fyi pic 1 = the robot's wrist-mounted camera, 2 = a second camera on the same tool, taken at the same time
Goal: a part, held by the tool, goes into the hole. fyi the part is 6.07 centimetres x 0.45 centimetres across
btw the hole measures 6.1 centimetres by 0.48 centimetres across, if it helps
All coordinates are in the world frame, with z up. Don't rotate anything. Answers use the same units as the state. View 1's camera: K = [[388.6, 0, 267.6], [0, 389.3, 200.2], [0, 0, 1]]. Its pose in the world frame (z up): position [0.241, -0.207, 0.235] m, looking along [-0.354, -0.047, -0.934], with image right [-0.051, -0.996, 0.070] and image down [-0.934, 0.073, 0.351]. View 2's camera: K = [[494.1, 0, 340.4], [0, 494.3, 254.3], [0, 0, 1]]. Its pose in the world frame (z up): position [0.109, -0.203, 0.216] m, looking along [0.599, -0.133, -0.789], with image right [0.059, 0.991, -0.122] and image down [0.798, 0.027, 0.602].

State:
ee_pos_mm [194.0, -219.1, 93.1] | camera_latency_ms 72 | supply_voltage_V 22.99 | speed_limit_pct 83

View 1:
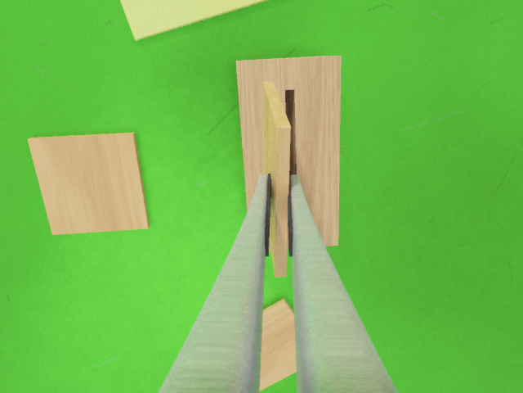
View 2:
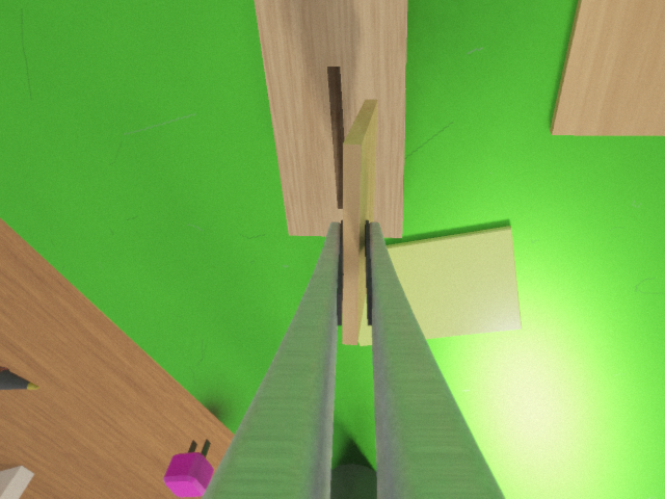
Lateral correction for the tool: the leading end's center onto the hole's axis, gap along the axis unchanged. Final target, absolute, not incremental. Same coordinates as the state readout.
[187.1, -232.7, 93.1]
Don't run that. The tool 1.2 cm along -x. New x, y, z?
[182.0, -219.1, 93.1]
